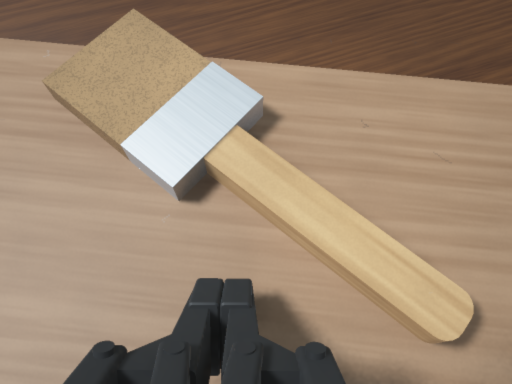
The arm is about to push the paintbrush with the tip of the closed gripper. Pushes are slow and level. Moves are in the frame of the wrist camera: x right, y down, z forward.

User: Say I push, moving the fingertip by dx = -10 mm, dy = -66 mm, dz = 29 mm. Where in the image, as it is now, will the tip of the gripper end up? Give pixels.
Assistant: [204, 115]

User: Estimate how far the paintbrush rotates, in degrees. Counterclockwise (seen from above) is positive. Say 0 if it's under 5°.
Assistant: 0

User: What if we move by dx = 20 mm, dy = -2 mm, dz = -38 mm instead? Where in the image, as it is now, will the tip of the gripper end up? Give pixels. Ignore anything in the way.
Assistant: [300, 348]
